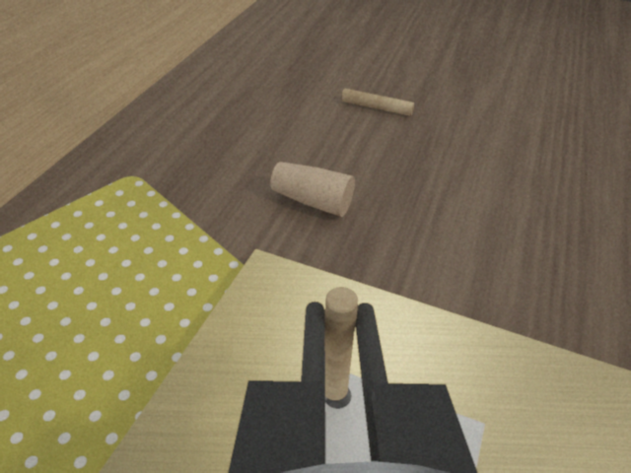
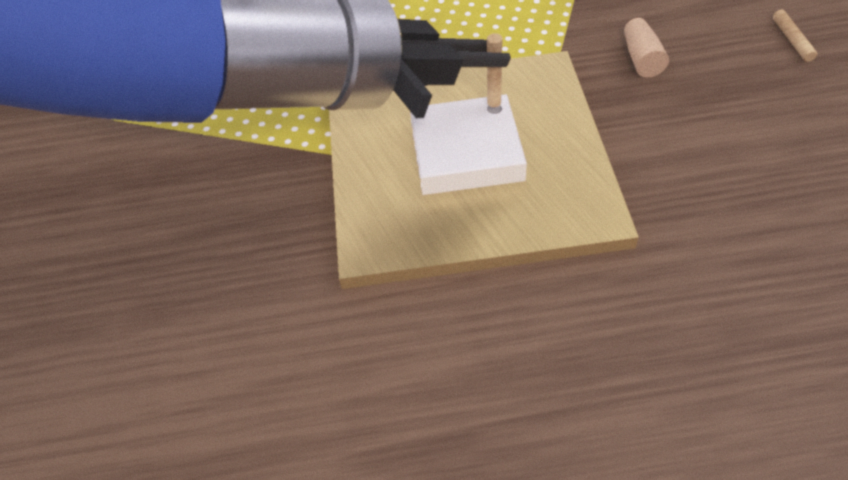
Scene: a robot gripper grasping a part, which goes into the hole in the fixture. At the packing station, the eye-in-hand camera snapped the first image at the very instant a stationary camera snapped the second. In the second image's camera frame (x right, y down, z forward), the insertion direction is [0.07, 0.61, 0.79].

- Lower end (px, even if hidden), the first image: (334,388)
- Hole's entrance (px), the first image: (337,395)
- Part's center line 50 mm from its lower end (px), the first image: (341,299)
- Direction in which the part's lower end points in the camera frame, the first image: [-0.03, 0.70, 0.71]
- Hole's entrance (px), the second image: (494,108)
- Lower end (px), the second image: (494,102)
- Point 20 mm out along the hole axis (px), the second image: (494,84)
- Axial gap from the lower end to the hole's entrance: 4.0 mm
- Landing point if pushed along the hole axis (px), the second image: (494,107)
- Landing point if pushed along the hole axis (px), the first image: (334,394)
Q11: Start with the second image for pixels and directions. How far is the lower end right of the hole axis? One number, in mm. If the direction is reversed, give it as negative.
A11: -0.2
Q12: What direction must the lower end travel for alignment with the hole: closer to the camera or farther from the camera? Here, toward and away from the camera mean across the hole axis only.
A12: Closer
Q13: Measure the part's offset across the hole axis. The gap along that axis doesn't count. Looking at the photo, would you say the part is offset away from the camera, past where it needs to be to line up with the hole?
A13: Yes
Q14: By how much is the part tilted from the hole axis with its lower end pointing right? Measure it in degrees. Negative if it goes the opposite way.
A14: 0
